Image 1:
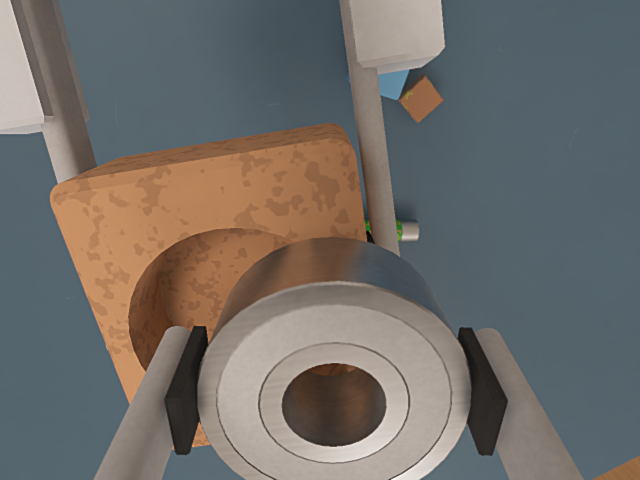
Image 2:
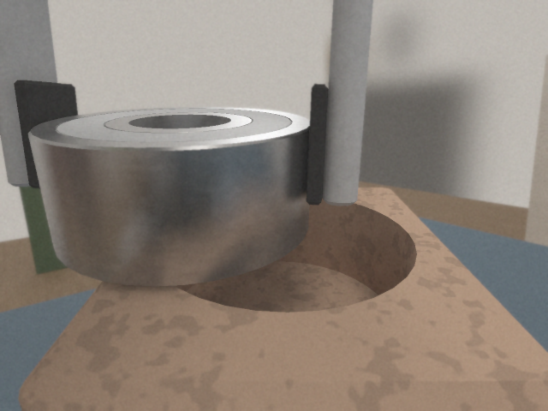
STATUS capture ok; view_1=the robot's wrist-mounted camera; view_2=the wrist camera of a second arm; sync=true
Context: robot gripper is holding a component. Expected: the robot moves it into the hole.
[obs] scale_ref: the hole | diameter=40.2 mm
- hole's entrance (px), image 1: (242, 334)
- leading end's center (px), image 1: (330, 341)
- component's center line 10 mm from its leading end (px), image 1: (332, 378)
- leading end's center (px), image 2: (189, 220)
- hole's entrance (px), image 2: (282, 233)
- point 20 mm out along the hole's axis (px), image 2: (284, 103)
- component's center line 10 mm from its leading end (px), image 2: (184, 161)
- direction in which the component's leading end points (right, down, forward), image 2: [0.00, 0.94, 0.35]
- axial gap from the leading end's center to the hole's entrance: 0.09 cm
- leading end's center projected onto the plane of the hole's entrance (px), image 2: (189, 225)
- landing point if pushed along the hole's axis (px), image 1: (330, 338)
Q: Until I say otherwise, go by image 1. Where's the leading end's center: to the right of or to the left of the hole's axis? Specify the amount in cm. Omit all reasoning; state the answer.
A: right, 1.55 cm
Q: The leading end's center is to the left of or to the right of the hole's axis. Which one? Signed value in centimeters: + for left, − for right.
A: -1.55
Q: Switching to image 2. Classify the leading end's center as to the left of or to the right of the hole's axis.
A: left
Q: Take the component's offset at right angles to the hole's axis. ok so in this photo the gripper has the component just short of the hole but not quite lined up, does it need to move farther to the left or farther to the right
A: farther to the right
